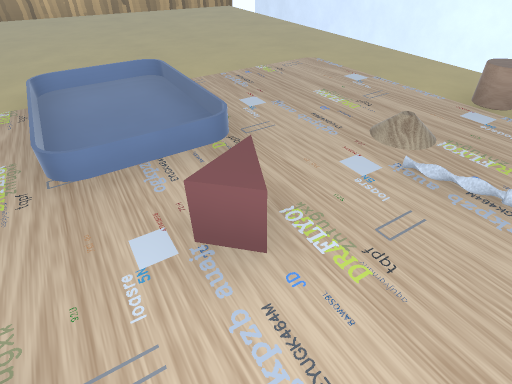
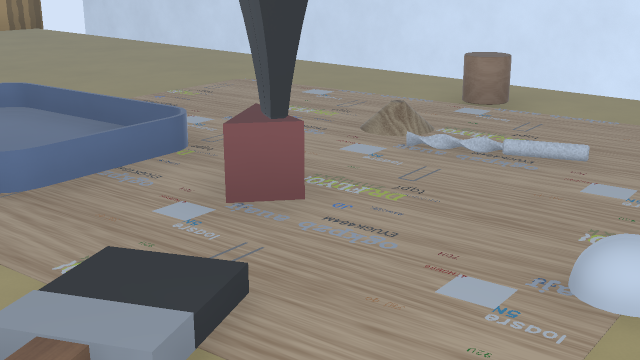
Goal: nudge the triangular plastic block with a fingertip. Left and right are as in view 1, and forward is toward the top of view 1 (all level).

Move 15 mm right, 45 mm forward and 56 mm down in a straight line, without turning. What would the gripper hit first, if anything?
Nothing
